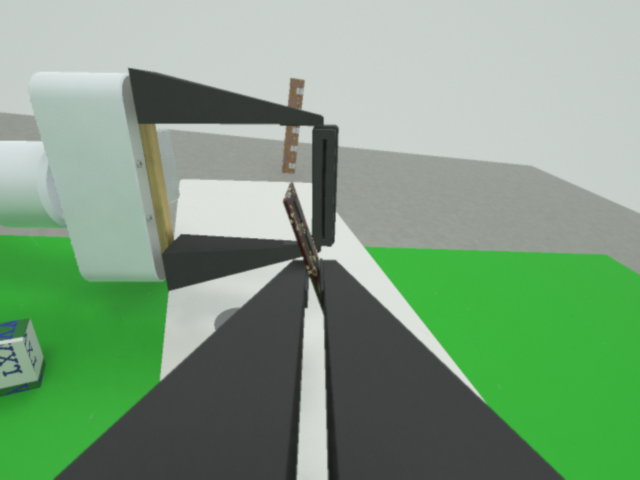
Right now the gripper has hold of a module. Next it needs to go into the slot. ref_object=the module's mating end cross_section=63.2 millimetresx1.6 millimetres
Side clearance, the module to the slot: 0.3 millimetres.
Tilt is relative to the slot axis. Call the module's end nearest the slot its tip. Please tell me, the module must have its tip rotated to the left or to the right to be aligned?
To the right.
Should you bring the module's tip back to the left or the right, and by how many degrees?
The right, 4°
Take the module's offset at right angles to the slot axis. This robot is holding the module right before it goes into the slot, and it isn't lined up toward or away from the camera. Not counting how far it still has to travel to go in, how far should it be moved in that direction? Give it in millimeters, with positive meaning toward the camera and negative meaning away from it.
+8.2 mm
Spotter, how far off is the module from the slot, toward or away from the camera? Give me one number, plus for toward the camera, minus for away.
-8.2 mm
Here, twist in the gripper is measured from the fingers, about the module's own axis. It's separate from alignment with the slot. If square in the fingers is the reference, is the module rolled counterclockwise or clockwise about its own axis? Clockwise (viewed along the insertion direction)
counterclockwise
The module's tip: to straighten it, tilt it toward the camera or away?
Toward, by 3°.
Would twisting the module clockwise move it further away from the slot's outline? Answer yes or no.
No
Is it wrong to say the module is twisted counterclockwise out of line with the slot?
No
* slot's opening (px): [323, 192]
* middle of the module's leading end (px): [314, 249]
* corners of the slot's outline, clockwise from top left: [322, 140], [326, 140], [324, 238], [321, 238]
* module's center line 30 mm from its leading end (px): [313, 279]
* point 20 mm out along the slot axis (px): [321, 201]
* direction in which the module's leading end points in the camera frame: [-0.01, -0.34, 0.94]
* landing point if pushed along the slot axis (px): [323, 205]
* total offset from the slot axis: 8.4 mm
